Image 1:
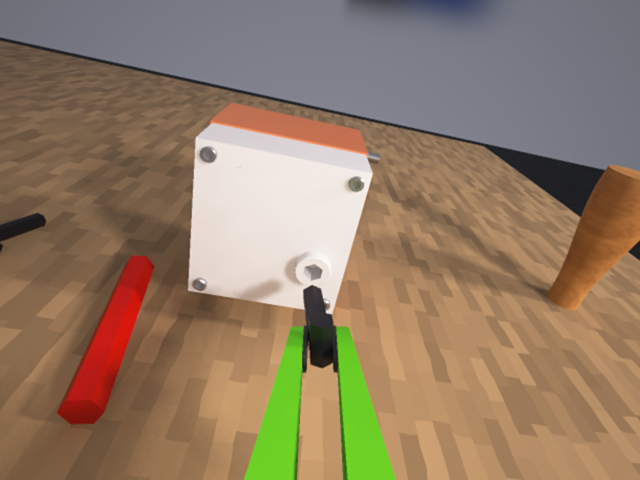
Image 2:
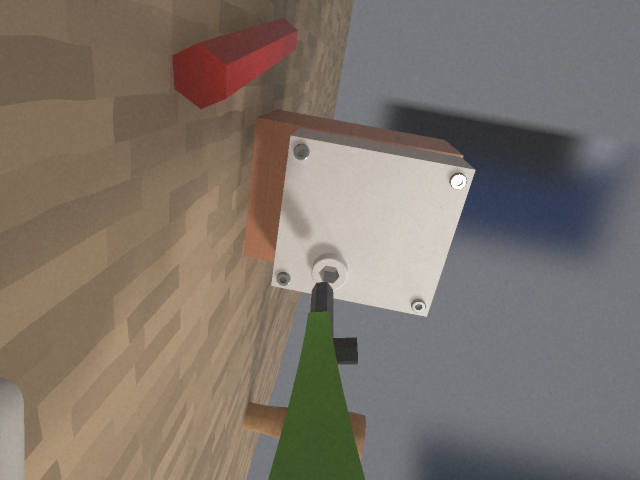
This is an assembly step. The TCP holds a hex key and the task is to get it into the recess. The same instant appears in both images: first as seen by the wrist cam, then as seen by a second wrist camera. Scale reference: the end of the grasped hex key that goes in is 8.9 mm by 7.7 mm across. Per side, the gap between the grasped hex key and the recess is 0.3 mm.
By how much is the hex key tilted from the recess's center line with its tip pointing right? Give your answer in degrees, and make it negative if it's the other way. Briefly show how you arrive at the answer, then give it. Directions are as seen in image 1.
Tip at (312,293)
30 mm back along its center line: (319,339)
If it were straight, that would be at (310,344)
The difference has a component of 8.7 px right
At about 2.83 px/mm, that's 8.7 / 2.83 = 3.1 mm
Its back end leans asin(3.1 / 30) = 6° that way, so its tip points left
Final answer: -6
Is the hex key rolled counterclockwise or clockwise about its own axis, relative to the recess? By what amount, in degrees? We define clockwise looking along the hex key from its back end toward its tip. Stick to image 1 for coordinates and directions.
Counterclockwise, 12°
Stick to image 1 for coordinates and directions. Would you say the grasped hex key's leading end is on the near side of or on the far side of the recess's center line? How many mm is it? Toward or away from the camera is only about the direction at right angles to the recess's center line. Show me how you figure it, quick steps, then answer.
Image 1: tip at (312,293), recess at (312,272)
Image 2: tip at (322,289), recess at (329,274)
Let g be the gap along the axis, d the offset away from image 1's camera, and s the offset to the right in image 1
s ≈ 0.0 mm
In image 1 it looks 8.6 mm out along the axis: 0.56 g + 0.83 d = 8.6
In image 2 it looks -1.7 mm across the axis (right is positive): -0.99 d + 0.16 s = -1.7
Solving: g = 12.8 mm, d = 1.7 mm
Final answer: Far side, 1.7 mm
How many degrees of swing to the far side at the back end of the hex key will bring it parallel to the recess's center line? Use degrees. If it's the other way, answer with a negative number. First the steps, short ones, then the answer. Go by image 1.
Tip at (312,293)
30 mm back along its center line: (319,339)
If it were straight, that would be at (310,344)
The difference has a component of 5.2 px to the near side
At about 2.1 px/mm, that's 5.2 / 2.1 = 2.5 mm
Its back end leans asin(2.5 / 30) = 5° that way, so its tip points to the far side
Final answer: +5
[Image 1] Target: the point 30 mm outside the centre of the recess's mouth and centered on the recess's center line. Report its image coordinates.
(311,316)
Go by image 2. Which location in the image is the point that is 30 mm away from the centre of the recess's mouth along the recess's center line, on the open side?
(322,312)
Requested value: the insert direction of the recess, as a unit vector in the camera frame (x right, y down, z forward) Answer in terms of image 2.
[0.11, -0.39, 0.91]
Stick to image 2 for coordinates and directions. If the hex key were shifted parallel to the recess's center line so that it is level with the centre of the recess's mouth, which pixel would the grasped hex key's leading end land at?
(325,274)
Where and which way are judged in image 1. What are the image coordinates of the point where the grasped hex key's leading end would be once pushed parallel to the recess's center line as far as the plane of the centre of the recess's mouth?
(312,275)
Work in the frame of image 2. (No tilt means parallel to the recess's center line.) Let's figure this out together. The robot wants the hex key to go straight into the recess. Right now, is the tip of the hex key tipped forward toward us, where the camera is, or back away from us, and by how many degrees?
Forward toward us, 5 degrees.
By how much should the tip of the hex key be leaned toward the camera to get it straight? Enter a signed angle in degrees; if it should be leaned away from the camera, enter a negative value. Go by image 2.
-5°
